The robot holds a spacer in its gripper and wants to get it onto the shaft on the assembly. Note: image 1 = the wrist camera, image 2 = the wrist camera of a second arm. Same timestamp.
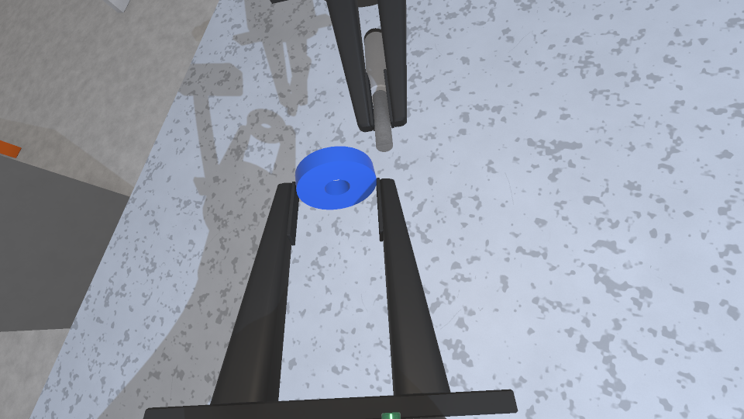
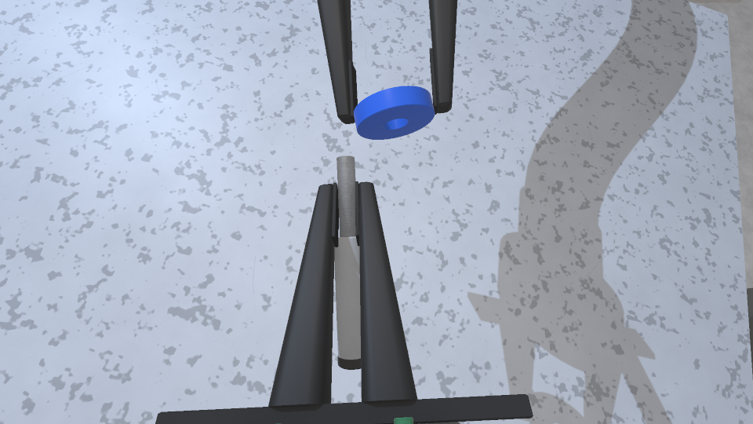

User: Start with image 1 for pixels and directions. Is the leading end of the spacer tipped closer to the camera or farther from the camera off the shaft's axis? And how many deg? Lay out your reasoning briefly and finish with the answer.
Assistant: If it were straight, the spacer would be seen about 51° from end-on
It's seen about 52° from end-on
Its rear end leans 52 - 51 = 1° farther from the camera, so its leading end points closer to the camera
Final answer: 1 degree closer

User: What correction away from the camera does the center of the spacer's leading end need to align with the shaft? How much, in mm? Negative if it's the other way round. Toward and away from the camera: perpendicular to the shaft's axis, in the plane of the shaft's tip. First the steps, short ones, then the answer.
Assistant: Image 1: leading end at (334, 173), shaft at (384, 146)
Image 2: leading end at (395, 124), shaft at (345, 158)
Let g be the gap along the axis, d the offset away from image 1's camera, and s the offset to the right in image 1
s ≈ -23.1 mm
In image 1 it looks 9.7 mm out along the axis: 0.73 g + 0.68 d + 0.07 s = 9.7
In image 2 it looks 14.1 mm out along the axis: 0.97 g - 0.25 d - 0.07 s = 14.1
Solving: g = 13.4 mm, d = 2.2 mm
Final answer: -2.2

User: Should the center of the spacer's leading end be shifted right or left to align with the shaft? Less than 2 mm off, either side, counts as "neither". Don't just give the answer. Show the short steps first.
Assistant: Leading end at (334, 173), shaft at (384, 146)
Gap along the axis ≈ 13.5 mm
Pushed straight on, it lands at (335, 150)
Its miss has a component of 49.3 px left
Scale that way ≈ 2.13 px/mm
Offset = 49.3 / 2.13 = 23.1 mm
Final answer: right

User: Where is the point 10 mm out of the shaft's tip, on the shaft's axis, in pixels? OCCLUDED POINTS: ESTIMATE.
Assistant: (385, 162)

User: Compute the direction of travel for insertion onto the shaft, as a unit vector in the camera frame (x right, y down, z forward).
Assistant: [-0.04, -0.84, 0.54]

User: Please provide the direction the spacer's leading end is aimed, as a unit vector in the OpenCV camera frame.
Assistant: [-0.19, -0.83, 0.52]

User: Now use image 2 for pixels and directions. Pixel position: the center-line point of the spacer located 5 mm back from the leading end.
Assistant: (393, 113)

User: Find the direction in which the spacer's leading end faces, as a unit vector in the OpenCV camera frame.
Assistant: [0.19, 0.97, -0.14]

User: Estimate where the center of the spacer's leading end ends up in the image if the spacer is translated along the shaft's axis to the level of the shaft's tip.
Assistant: (397, 154)

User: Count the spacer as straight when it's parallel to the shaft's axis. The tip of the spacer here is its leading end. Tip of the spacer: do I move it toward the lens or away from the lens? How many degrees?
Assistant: Away from the lens, 2°
